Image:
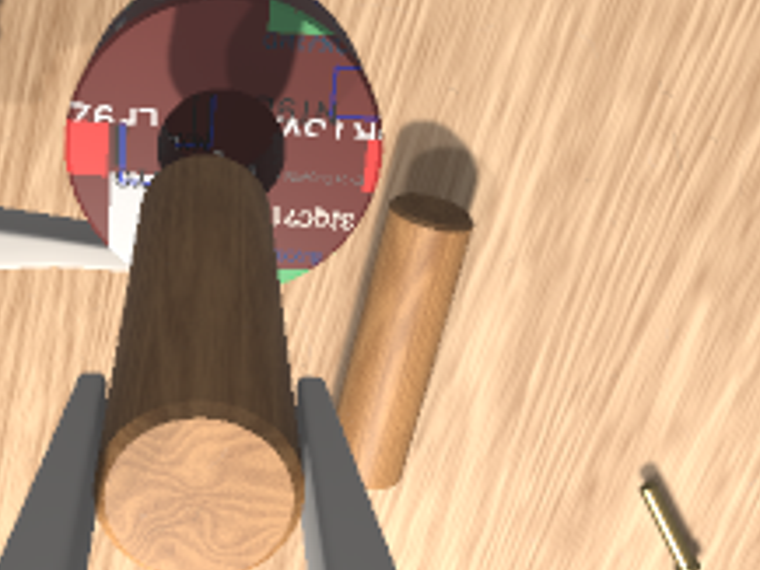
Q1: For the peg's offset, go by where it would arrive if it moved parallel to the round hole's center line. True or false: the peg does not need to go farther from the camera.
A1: True

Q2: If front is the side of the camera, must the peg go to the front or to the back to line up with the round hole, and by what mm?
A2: To the front, 6.0 mm.

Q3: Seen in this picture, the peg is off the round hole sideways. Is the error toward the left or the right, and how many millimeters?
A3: Toward the left, 2.8 mm

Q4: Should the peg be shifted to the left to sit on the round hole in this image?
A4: No
